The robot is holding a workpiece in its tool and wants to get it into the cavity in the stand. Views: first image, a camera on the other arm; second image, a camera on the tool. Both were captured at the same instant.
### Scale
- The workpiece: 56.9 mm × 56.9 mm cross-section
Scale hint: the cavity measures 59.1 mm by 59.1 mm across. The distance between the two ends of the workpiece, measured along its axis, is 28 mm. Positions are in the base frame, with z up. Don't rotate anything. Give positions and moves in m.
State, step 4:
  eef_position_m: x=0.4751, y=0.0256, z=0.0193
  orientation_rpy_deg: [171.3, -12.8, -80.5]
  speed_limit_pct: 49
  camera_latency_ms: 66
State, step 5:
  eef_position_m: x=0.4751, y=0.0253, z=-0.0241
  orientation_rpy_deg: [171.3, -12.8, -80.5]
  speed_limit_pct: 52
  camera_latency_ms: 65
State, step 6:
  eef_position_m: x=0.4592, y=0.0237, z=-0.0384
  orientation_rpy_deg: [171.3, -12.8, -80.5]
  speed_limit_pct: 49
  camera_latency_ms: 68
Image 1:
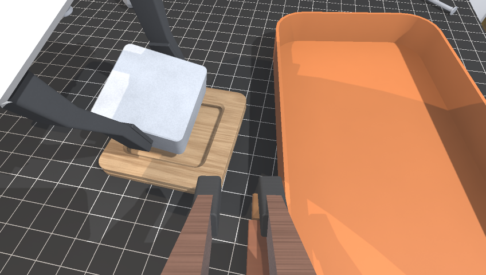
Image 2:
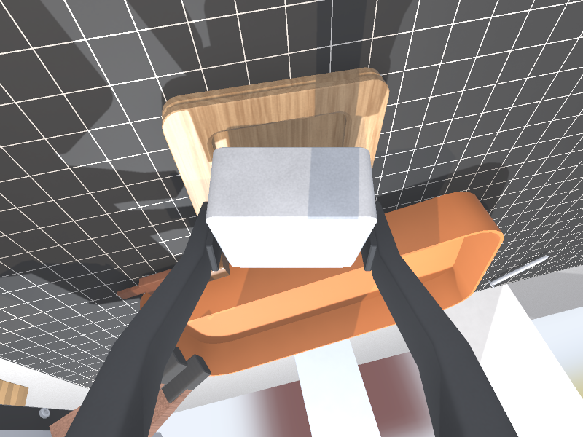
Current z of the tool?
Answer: -0.0384 m
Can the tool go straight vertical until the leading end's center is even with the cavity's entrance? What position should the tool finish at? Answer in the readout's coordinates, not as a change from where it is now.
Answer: x=0.4592, y=0.0237, z=-0.0557
